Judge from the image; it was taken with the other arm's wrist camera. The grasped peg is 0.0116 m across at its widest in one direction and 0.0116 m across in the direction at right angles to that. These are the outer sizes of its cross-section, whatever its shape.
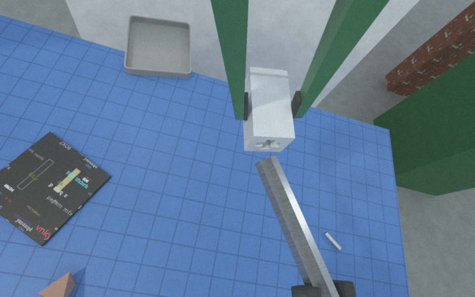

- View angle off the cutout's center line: 69°
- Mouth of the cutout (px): [268, 144]
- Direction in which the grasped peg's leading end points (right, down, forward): [-0.35, -0.88, 0.33]
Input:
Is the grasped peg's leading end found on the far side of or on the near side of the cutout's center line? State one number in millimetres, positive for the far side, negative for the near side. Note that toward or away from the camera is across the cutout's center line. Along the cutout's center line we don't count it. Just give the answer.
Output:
1
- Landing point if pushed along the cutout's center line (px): [264, 146]
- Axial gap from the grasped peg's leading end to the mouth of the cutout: 8 mm
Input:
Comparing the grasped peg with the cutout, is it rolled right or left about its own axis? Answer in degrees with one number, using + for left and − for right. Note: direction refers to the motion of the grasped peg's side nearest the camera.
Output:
-23
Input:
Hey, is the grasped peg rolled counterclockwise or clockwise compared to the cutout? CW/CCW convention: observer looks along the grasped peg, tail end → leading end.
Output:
Clockwise
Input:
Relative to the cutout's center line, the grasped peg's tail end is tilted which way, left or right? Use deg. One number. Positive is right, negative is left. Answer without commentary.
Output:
19
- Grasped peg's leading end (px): [265, 160]
